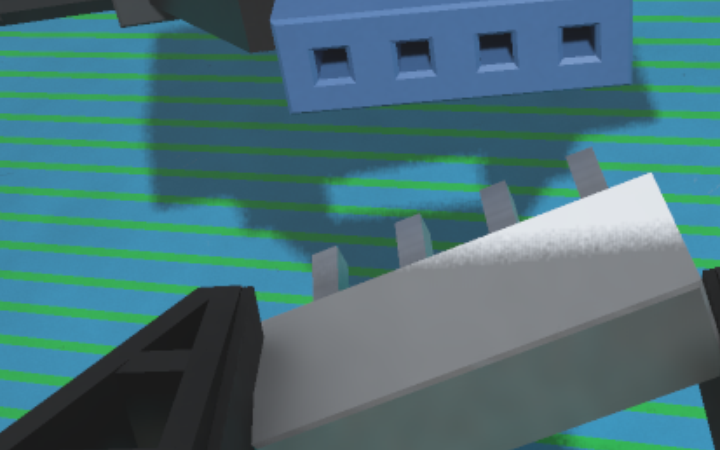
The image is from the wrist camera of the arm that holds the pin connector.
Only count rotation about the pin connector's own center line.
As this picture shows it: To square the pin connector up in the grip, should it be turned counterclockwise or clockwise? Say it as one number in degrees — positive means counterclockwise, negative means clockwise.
-19
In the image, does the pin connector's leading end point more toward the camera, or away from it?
Away
